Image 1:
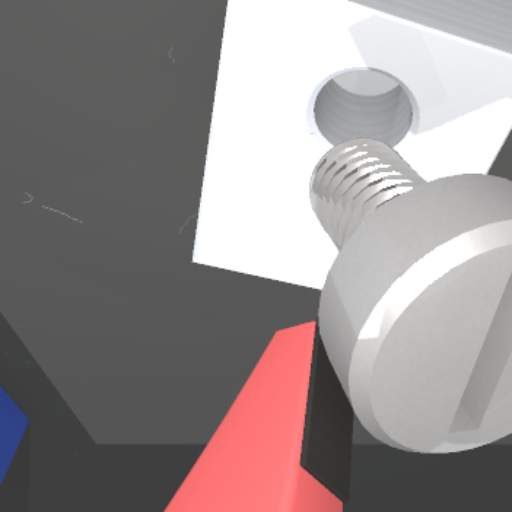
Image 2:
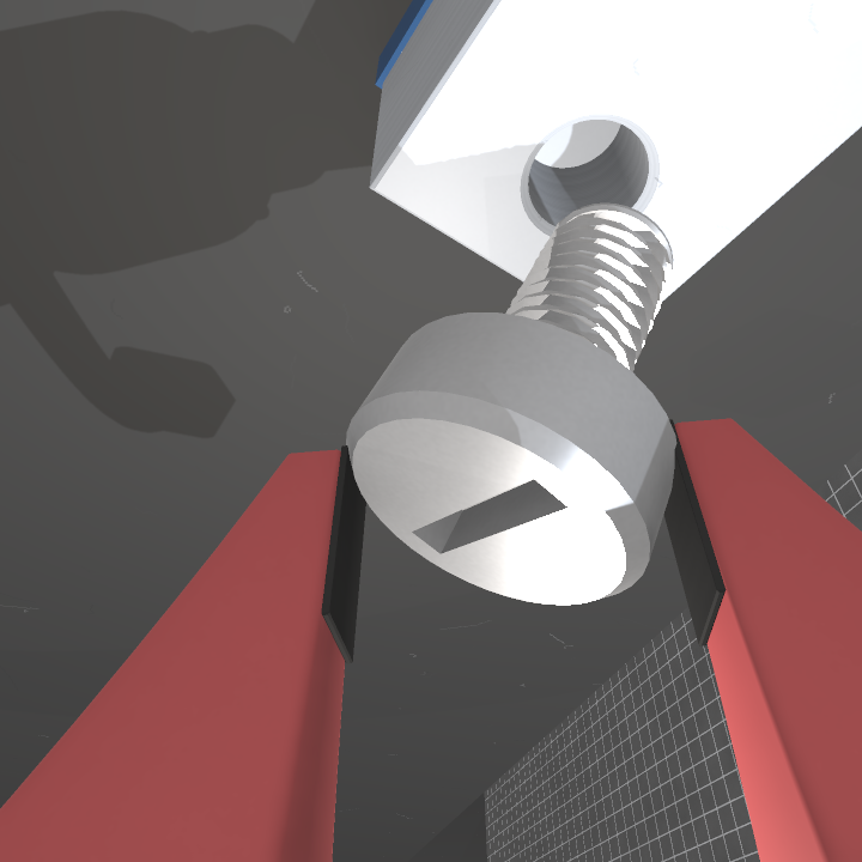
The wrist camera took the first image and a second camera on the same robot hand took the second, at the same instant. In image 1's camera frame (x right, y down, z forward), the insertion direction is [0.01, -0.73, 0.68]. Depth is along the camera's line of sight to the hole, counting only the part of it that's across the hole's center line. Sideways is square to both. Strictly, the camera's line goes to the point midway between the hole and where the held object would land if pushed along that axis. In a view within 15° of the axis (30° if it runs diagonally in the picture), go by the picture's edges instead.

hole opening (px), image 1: (363, 119)
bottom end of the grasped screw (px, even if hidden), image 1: (356, 184)
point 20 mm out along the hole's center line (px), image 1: (359, 177)
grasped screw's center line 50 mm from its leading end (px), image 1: (482, 342)
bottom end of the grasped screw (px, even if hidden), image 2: (611, 255)
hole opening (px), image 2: (589, 183)
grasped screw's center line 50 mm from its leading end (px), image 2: (490, 501)
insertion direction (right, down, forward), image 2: [0.01, -0.73, 0.68]
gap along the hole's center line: 22 mm
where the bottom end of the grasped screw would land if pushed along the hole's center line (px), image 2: (590, 184)
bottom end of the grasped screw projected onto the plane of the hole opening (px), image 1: (361, 118)
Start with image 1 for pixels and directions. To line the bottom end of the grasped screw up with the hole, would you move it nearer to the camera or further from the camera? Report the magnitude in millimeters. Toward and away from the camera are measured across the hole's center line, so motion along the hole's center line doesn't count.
0 mm
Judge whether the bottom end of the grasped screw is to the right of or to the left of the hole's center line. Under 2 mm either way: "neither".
neither
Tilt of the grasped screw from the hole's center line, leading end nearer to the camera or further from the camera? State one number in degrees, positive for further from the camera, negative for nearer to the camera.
15
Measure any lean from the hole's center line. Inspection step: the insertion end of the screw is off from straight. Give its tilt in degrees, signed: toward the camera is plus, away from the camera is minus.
-15°
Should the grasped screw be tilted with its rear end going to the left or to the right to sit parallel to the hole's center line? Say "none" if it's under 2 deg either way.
left
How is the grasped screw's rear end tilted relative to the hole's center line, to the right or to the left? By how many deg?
right, 21 deg
